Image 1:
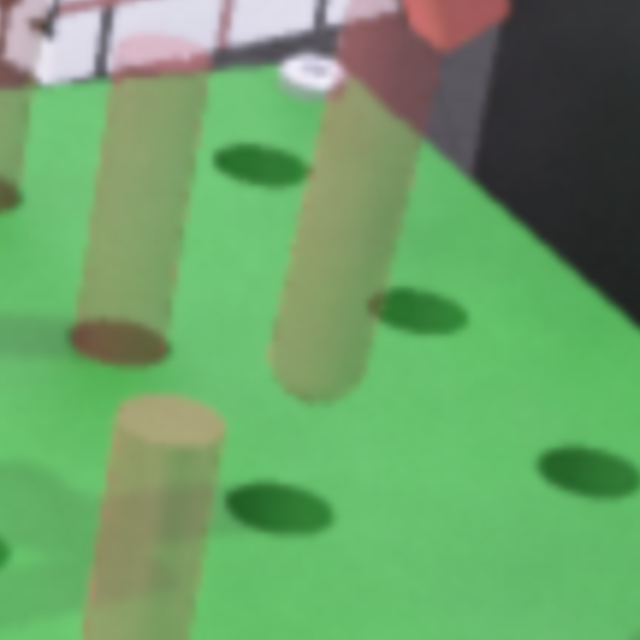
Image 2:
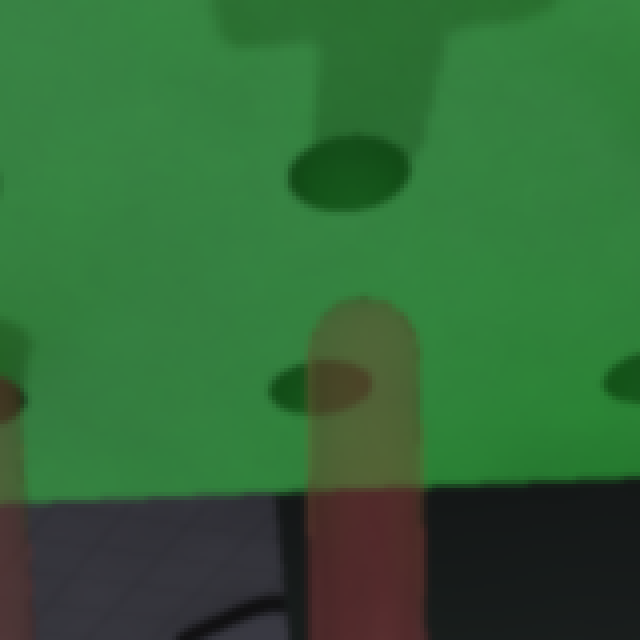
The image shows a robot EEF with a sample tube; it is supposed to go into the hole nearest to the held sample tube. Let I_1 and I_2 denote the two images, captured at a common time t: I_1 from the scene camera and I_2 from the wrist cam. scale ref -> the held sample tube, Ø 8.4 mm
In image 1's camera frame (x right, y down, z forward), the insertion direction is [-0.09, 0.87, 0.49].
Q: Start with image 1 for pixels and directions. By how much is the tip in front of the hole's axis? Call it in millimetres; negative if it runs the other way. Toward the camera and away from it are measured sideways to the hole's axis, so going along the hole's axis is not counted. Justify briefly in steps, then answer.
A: Image 1: tip at (309, 395), hole at (279, 509)
Image 2: tip at (363, 306), hole at (349, 174)
Let g be the gap along the axis, d the offset away from image 1's camera, and s the offset to the right in image 1
s ≈ 0.8 mm
In image 1 it looks 9.9 mm out along the axis: 0.88 g + 0.47 d = 9.9
In image 2 it looks 0.0 mm across the axis (right is positive): 0.75 d - 0.66 s = 0.0
Solving: g = 10.9 mm, d = 0.7 mm
Answer: -0.7
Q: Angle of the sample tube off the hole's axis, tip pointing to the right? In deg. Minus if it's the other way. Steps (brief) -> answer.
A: Tip at (309, 395)
30 mm back along its center line: (381, 89)
If it were straight, that would be at (366, 74)
The difference has a component of 17.2 px to the right
At about 12.19 px/mm, that's 17.2 / 12.19 = 1.4 mm
Its rear end leans asin(1.4 / 30) = 3° that way, so its tip points to the left
Answer: -3
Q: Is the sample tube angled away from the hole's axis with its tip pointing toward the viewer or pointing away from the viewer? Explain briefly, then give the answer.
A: If it were straight, the sample tube would be seen about 63° from end-on
It's seen about 59° from end-on
Its rear end leans 63 - 59 = 4° toward the viewer, so its tip points away from the viewer
Answer: away
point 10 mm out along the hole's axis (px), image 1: (297, 406)
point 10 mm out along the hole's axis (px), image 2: (362, 288)
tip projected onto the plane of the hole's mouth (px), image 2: (349, 183)
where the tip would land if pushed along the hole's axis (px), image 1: (289, 507)
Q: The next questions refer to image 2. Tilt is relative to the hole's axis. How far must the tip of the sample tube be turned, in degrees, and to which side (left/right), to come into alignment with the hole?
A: 5 degrees, left
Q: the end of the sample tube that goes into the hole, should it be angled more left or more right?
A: left
